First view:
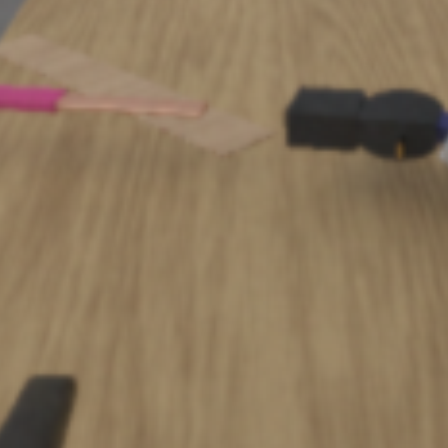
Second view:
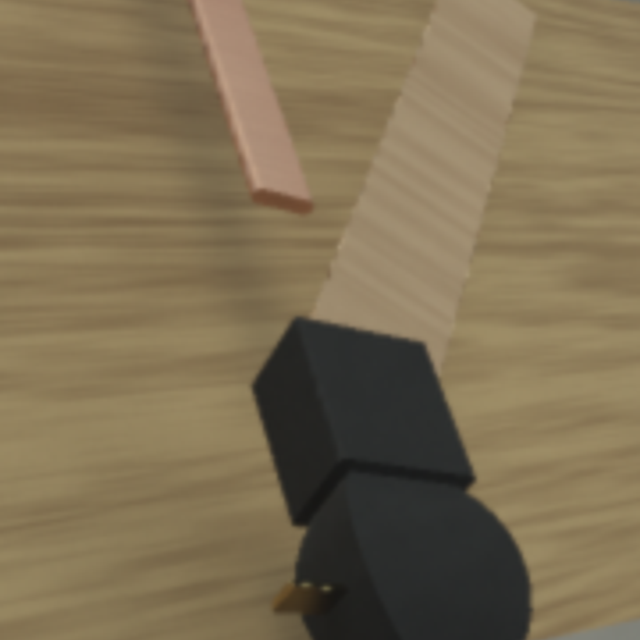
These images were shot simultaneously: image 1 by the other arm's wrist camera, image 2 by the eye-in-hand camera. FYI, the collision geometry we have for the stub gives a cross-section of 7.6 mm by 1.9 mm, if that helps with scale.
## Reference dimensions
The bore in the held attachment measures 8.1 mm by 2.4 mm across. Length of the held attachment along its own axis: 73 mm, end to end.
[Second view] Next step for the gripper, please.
It's lined up and straight, so slide it straight on.

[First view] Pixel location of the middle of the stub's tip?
(204, 109)

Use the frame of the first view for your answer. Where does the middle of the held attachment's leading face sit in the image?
(292, 116)

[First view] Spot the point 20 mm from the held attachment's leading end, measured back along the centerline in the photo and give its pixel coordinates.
(373, 121)

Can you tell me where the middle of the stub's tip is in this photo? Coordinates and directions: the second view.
(282, 202)

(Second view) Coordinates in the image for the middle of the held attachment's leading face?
(337, 363)

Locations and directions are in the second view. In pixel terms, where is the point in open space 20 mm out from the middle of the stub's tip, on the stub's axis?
(330, 341)

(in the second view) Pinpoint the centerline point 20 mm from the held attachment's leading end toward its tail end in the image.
(392, 526)

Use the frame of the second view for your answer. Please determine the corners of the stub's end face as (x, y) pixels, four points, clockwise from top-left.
(256, 186), (316, 202), (308, 216), (248, 201)

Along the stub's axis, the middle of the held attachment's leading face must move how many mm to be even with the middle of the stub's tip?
23.0 mm

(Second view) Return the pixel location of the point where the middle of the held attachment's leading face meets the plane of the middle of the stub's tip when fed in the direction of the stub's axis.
(282, 202)

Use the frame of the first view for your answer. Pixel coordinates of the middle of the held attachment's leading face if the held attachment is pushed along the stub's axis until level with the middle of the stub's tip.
(204, 109)
